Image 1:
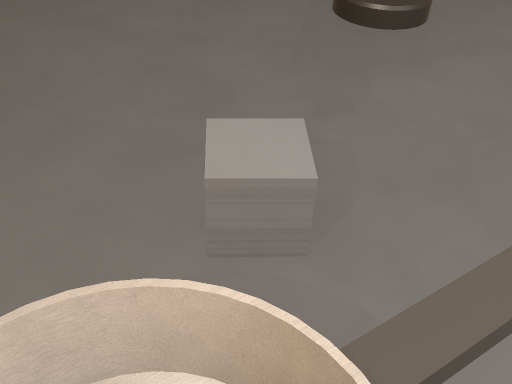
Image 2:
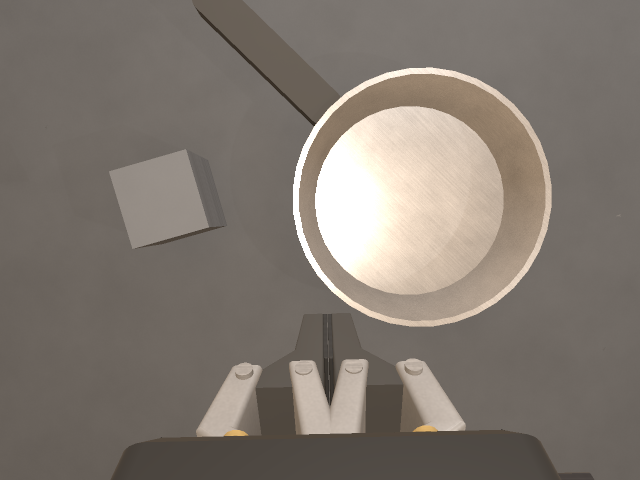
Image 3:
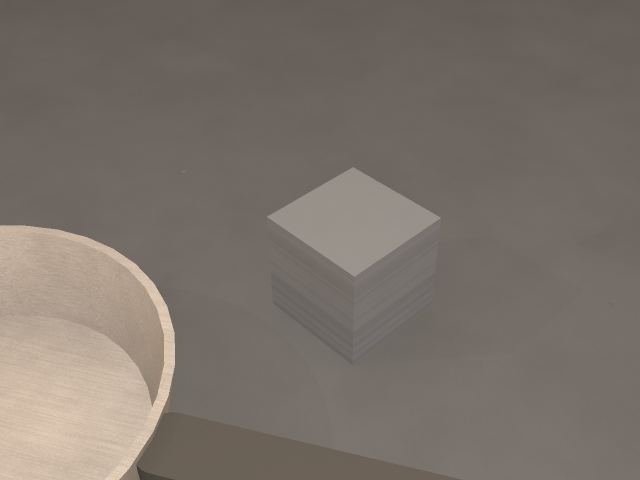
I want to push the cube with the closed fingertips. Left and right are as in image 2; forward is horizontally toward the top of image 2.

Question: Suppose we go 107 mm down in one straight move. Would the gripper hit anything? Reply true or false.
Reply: false
